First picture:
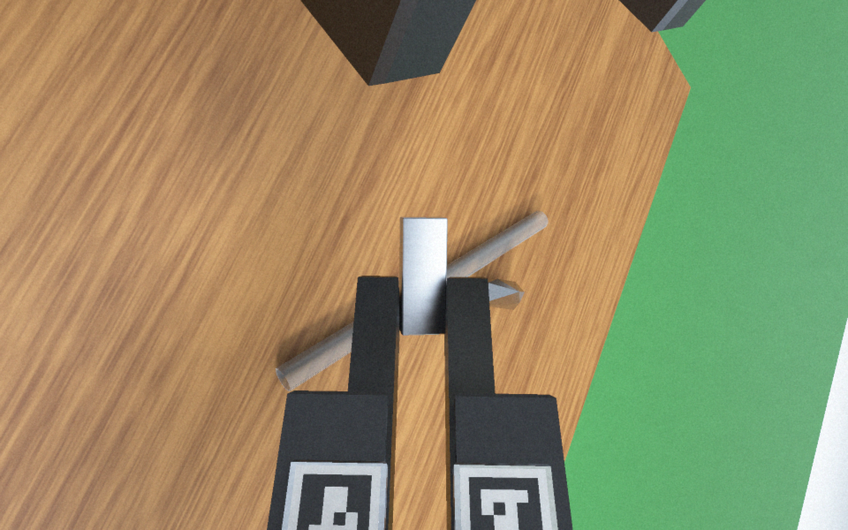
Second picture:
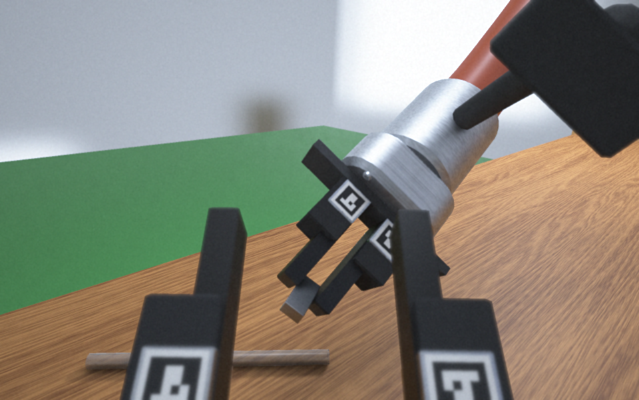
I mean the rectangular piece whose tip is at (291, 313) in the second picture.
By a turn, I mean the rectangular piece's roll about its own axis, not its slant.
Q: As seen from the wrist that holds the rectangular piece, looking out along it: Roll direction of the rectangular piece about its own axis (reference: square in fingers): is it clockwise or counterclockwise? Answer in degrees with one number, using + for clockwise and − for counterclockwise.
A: 9
